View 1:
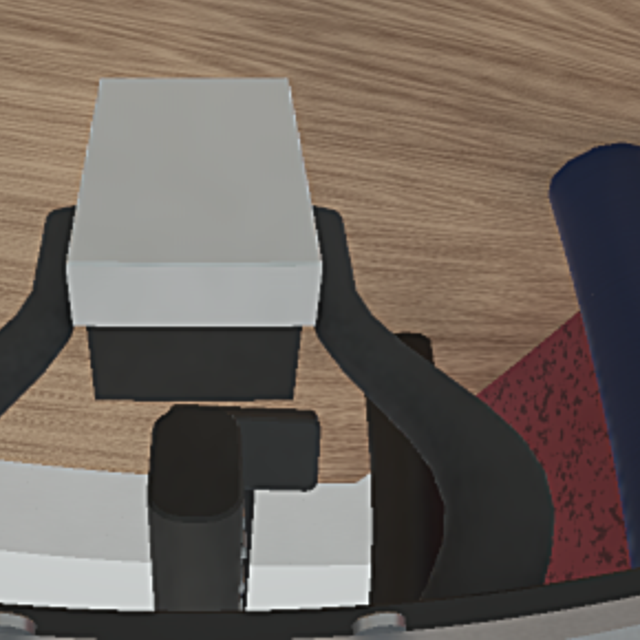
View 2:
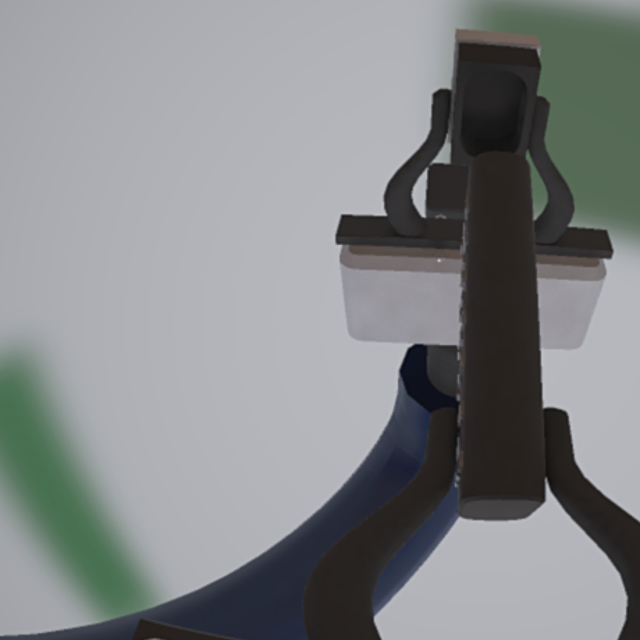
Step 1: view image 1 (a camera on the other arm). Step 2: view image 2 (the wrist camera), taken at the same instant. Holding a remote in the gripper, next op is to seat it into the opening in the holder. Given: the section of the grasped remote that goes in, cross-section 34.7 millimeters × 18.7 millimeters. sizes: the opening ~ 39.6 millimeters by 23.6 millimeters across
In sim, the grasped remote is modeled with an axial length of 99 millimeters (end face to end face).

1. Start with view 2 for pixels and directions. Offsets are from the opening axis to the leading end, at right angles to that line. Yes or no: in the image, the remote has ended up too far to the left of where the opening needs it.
Yes
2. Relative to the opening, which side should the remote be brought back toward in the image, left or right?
Right
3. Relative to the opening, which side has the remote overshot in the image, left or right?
Left
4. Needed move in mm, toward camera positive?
2.5 mm
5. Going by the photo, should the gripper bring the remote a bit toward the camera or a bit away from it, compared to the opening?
A bit toward the camera, 2.5 mm.
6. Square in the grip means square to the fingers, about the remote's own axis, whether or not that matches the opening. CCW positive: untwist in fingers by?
+7°
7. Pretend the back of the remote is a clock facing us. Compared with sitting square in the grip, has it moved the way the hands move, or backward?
It has moved the way the hands move, 7°.
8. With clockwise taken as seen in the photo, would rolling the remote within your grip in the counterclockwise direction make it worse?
No
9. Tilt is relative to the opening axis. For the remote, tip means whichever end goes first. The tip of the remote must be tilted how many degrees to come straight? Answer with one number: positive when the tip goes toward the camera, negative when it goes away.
-11°
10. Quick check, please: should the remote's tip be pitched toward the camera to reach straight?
No
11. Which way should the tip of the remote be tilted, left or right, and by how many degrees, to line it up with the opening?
Left, 3 degrees
